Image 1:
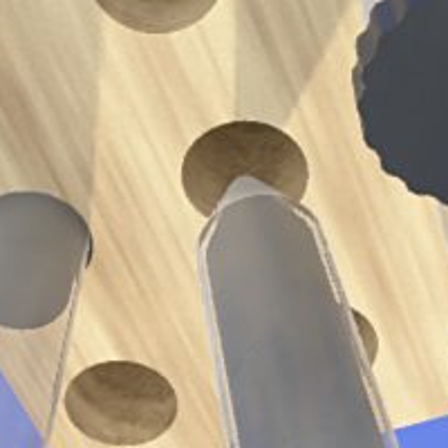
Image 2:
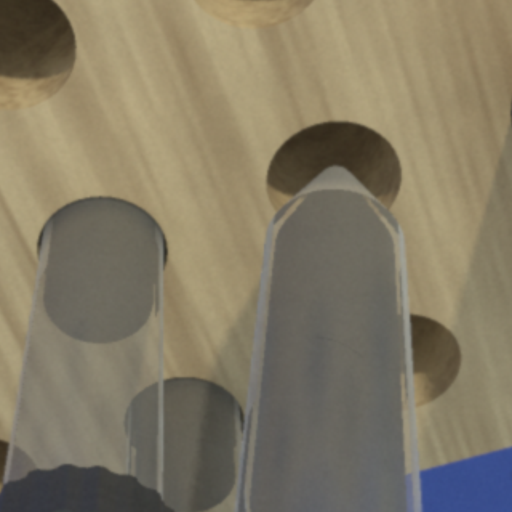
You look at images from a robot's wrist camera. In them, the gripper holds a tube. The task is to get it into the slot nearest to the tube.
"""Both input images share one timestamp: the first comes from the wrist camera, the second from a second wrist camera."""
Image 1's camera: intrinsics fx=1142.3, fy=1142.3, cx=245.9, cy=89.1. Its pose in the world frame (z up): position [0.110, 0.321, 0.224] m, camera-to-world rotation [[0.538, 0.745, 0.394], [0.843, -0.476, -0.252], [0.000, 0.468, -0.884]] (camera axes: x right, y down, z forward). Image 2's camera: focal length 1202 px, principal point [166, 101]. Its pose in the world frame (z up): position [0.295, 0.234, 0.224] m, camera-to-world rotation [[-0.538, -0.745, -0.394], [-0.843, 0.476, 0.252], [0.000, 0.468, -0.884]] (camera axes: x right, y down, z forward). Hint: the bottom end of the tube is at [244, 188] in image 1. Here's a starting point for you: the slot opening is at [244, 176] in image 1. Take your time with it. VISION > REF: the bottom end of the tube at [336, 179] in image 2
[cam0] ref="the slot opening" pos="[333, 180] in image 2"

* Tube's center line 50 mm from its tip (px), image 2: [330, 403]
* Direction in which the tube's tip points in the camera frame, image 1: [-0.14, -0.45, 0.89]
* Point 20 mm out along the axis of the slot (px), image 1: [244, 246]

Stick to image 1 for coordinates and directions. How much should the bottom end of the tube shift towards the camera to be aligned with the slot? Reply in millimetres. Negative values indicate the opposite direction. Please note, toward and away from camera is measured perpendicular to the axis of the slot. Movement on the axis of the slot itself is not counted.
1.3
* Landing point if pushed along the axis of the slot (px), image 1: [244, 182]
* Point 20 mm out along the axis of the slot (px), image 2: [350, 253]
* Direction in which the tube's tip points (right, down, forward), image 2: [0.14, -0.48, 0.87]
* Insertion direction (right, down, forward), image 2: [0.00, -0.47, 0.88]

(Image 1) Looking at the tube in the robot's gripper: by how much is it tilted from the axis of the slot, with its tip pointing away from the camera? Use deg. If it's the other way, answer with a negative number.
1

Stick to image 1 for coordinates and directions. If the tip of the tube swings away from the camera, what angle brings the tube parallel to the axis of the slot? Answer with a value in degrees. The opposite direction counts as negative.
-1
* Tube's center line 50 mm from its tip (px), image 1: [297, 392]
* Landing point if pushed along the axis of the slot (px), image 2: [334, 173]
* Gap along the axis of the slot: 1.9 mm

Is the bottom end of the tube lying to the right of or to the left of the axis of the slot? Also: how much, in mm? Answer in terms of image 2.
Right, 0.4 mm
